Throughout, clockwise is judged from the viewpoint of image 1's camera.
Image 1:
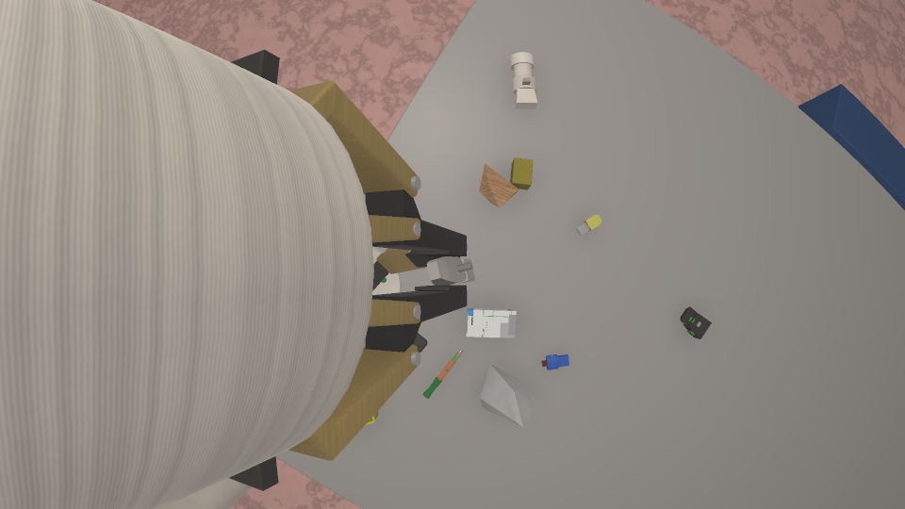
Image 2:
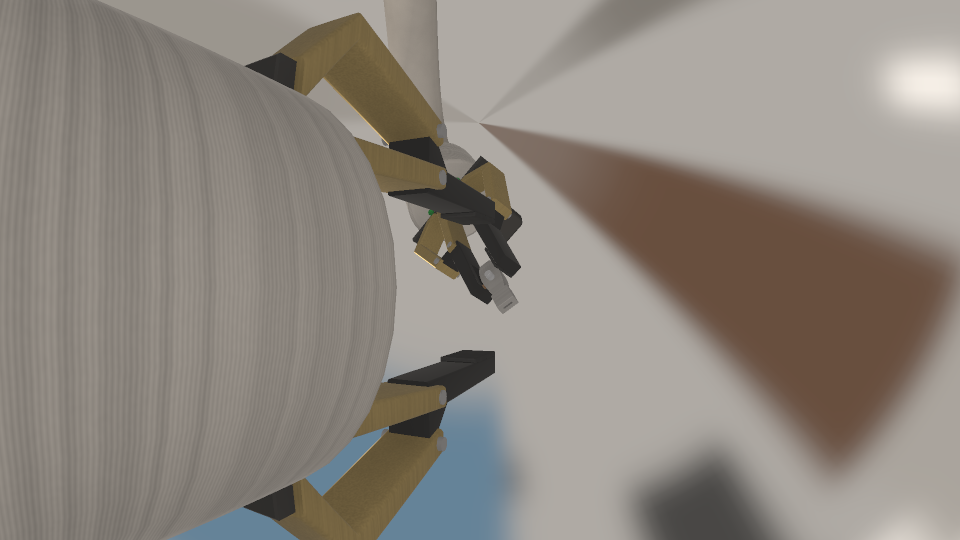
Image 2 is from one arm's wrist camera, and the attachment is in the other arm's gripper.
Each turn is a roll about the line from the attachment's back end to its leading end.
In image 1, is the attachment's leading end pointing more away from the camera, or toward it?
Away

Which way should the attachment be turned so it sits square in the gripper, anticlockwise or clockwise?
Clockwise
